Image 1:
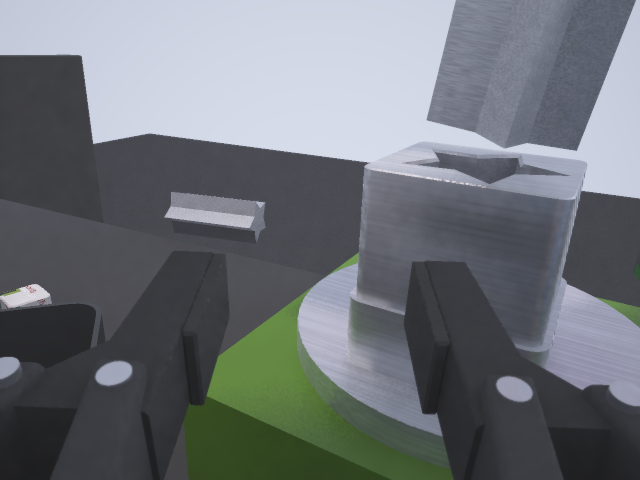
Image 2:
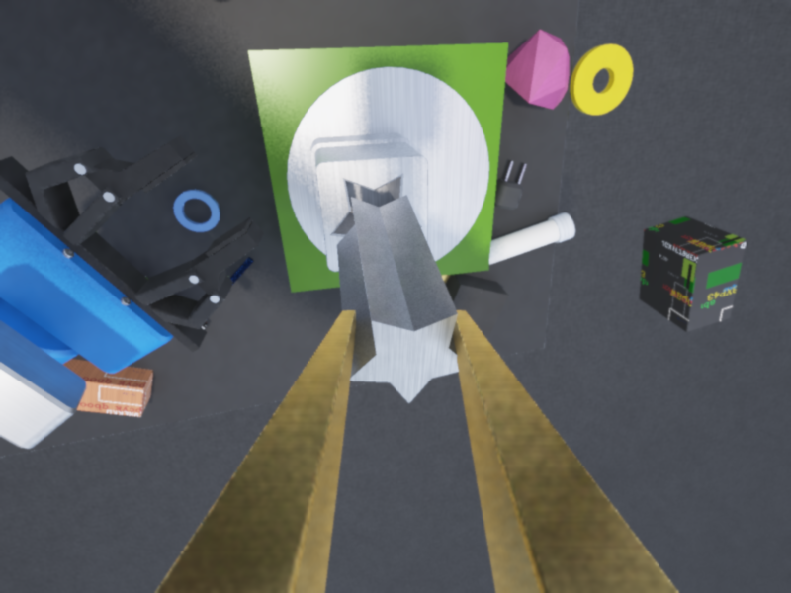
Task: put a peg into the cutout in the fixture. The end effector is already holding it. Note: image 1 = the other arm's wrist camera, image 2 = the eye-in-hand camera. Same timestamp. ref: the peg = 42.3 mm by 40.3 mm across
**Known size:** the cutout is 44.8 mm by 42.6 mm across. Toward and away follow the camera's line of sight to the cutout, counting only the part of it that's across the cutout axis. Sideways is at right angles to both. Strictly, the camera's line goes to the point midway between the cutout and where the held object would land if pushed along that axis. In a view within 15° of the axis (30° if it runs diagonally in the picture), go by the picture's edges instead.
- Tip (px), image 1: (498,130)
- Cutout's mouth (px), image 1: (481,163)
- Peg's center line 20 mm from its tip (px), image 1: (520,59)
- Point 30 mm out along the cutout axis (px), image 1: (496,60)
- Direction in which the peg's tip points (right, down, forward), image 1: [-0.15, 0.88, 0.45]
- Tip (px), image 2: (379,230)
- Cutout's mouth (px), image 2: (376,216)
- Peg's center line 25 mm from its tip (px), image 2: (386,257)
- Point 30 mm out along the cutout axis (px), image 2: (385,237)
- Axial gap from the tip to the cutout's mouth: 11 mm
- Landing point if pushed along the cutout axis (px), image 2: (376,223)
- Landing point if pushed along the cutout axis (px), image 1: (492,165)
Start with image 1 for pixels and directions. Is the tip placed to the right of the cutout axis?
Yes
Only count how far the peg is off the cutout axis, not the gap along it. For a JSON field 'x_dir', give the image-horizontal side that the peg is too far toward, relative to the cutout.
right
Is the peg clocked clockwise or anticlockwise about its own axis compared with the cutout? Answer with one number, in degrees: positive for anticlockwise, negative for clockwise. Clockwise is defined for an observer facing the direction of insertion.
-2
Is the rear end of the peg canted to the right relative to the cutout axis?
Yes
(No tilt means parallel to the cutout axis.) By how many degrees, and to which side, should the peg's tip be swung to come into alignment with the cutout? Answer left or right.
8 degrees, right
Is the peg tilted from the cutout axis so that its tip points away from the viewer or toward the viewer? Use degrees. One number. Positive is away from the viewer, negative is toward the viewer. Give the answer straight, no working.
+3
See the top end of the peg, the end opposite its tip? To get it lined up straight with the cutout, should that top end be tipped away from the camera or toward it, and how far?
Away from the camera, 3 degrees.
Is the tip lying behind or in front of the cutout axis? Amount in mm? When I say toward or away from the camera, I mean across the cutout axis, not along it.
1 mm in front
